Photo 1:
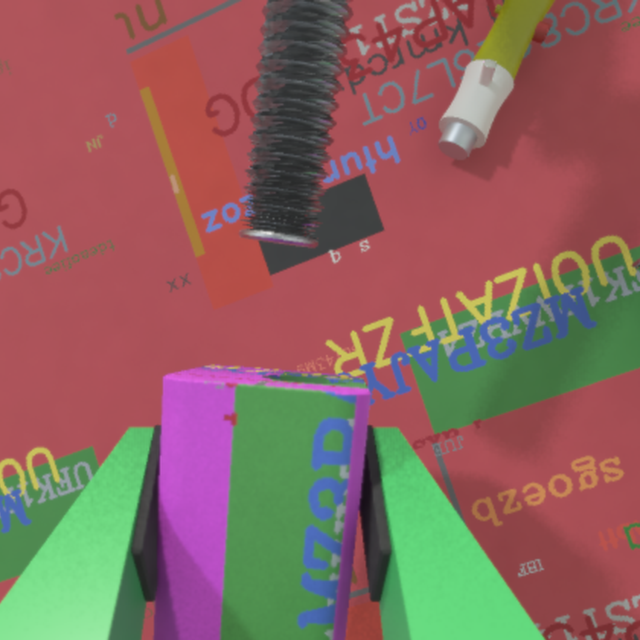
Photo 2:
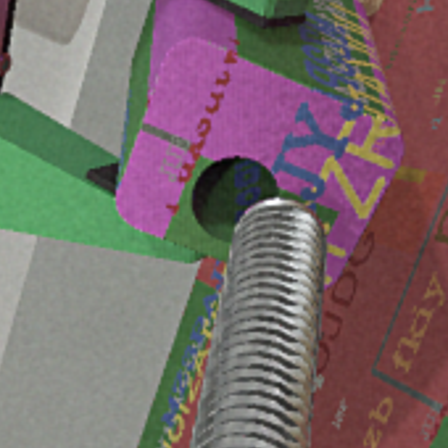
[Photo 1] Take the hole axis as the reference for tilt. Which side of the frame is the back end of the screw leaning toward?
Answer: Right
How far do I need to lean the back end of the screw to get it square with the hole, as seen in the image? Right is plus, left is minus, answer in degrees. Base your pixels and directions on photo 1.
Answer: -4°
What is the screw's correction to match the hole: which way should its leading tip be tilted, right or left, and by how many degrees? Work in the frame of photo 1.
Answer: Right, 4 degrees
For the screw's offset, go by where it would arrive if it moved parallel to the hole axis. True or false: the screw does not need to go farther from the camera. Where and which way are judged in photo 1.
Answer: True
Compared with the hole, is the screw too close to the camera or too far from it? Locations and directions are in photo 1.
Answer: Too far
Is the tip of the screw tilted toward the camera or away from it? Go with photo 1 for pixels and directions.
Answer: away
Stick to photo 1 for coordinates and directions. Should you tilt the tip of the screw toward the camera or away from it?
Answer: toward
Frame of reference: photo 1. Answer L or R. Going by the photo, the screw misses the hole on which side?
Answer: L
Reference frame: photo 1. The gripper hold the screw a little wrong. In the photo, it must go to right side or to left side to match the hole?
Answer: Right side
